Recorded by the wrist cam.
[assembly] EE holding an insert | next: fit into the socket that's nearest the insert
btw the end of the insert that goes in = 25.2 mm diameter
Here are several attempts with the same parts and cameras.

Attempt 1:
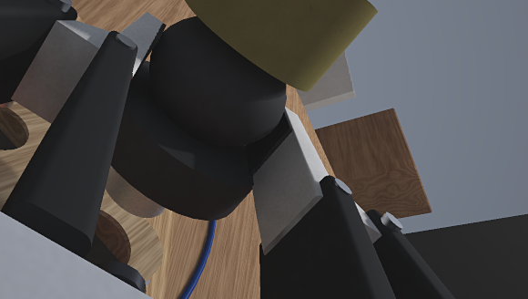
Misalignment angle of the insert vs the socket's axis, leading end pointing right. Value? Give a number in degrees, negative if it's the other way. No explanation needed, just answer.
0

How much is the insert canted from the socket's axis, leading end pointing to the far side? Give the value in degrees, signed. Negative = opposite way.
0
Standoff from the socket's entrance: 0.0253 m

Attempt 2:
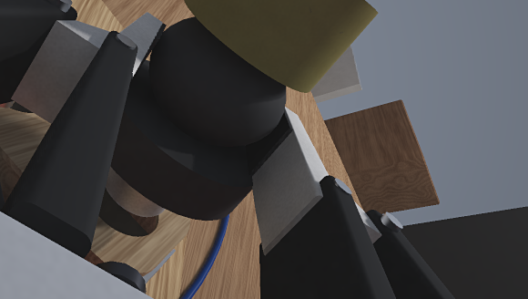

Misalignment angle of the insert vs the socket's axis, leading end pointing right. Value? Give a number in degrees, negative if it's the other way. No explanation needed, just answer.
0

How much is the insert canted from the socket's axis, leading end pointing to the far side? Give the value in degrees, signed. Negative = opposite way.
0
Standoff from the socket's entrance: 0.0071 m

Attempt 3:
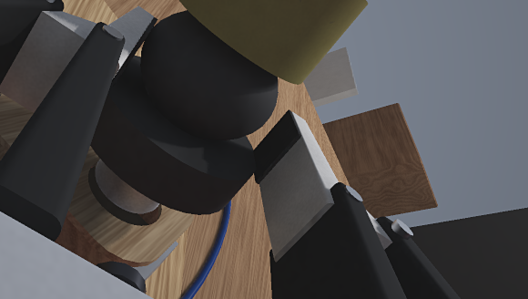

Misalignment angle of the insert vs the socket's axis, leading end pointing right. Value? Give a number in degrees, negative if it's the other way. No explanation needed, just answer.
0

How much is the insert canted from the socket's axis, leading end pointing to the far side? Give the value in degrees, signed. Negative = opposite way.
0
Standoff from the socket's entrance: 0.0014 m

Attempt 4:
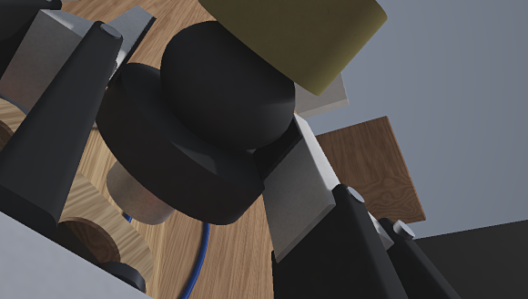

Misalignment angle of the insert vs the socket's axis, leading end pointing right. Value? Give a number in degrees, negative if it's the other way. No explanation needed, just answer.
-1

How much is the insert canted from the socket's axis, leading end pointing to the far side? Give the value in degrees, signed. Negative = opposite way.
-3
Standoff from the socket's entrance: 0.0290 m

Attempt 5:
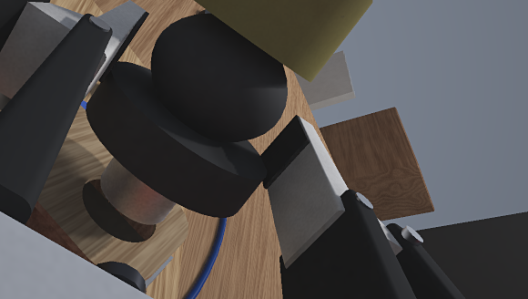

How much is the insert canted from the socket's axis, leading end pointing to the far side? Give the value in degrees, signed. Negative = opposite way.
-7
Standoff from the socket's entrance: 0.0074 m

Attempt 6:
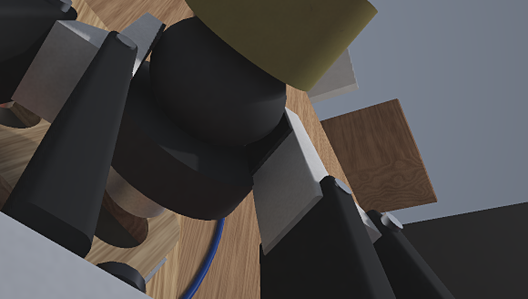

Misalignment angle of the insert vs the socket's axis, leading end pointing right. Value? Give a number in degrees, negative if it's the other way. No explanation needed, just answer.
-1

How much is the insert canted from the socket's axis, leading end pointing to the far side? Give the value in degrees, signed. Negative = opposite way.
-1
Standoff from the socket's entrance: 0.0145 m

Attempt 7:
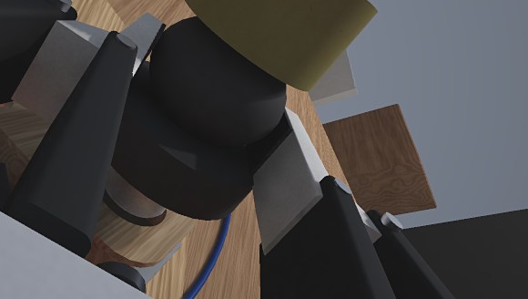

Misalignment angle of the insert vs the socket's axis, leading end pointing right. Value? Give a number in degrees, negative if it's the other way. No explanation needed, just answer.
0

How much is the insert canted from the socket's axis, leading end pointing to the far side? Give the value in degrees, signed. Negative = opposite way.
0
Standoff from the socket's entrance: 0.0012 m

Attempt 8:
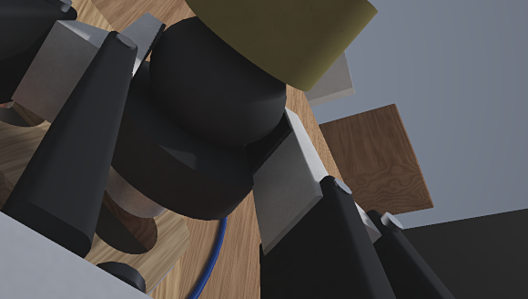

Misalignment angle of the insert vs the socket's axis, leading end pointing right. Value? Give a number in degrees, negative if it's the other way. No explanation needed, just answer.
0

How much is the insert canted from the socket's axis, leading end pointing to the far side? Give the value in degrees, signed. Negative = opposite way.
0
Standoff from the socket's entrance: 0.0096 m
